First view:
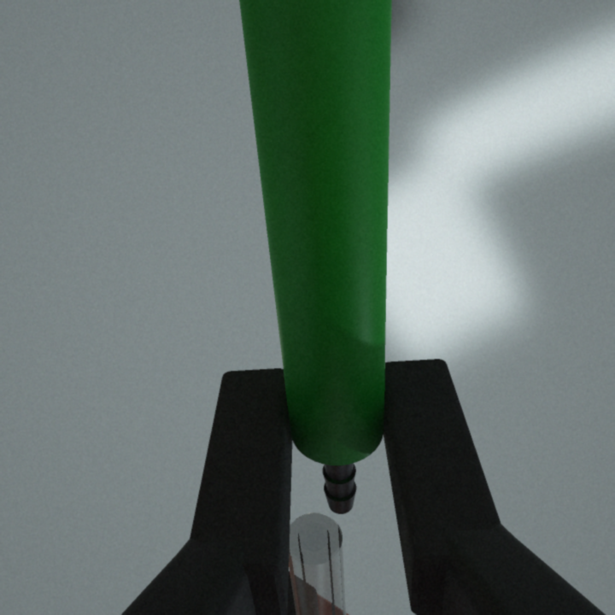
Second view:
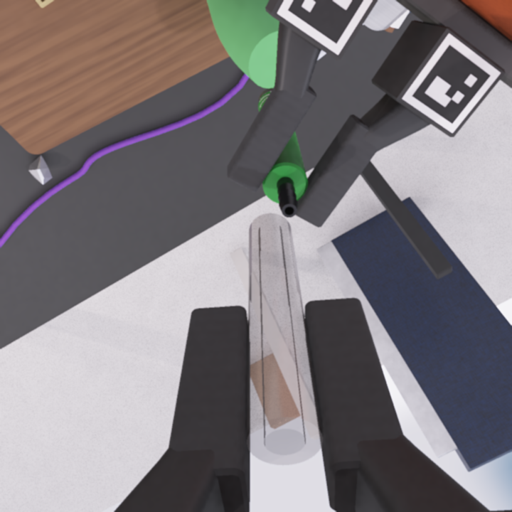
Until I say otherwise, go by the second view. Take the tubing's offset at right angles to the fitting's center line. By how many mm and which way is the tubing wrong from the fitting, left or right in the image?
5 mm left
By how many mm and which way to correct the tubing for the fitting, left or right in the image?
5 mm right
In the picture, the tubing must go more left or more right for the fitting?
More right
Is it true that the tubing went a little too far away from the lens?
No
